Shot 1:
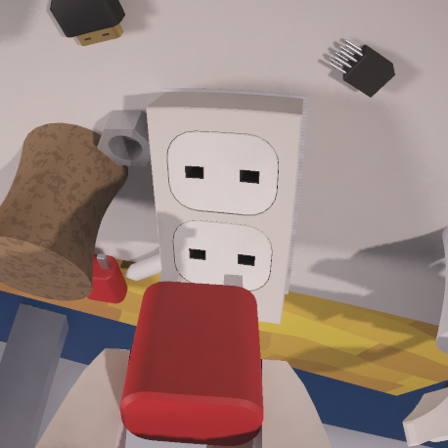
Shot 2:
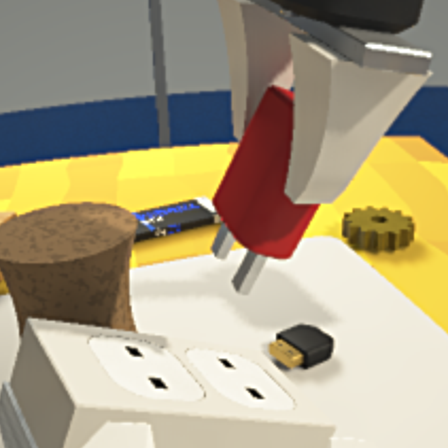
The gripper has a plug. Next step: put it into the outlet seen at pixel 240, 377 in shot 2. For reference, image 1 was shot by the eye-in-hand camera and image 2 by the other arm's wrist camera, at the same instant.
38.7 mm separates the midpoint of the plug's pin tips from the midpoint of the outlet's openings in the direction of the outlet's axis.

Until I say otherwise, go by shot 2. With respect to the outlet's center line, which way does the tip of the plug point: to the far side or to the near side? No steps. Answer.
far side
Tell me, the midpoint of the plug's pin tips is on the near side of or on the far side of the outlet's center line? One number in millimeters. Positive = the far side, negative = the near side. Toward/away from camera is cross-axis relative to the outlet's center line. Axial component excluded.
-13.4
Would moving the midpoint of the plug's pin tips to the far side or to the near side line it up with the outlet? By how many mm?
13.4 mm to the far side
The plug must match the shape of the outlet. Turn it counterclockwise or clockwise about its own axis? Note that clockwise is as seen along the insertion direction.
counterclockwise
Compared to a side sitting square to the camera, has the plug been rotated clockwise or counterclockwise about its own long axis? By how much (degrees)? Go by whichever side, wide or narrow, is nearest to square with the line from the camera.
32.1° counterclockwise
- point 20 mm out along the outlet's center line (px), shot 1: (211, 195)
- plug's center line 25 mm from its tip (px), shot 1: (198, 324)
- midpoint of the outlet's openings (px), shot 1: (221, 174)
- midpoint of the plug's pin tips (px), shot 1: (201, 276)
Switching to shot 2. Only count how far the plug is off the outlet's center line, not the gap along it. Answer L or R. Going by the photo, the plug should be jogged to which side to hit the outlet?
R
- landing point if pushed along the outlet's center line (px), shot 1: (221, 223)
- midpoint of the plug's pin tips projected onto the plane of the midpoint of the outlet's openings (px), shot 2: (188, 371)
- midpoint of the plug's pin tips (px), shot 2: (227, 272)
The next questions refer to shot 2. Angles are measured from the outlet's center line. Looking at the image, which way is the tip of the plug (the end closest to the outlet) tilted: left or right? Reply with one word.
left
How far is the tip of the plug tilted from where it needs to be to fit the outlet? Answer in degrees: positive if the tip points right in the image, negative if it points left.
-5.7°
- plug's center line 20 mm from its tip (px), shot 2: (253, 221)
